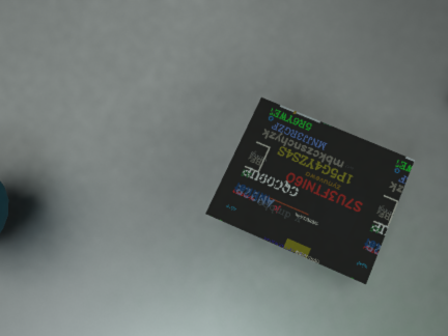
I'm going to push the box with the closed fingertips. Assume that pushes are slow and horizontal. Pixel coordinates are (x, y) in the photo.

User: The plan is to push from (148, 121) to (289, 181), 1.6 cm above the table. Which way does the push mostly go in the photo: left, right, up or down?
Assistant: right

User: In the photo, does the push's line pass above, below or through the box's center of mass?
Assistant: Through it

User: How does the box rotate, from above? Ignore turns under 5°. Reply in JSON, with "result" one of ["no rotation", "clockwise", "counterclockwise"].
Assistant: {"result": "no rotation"}
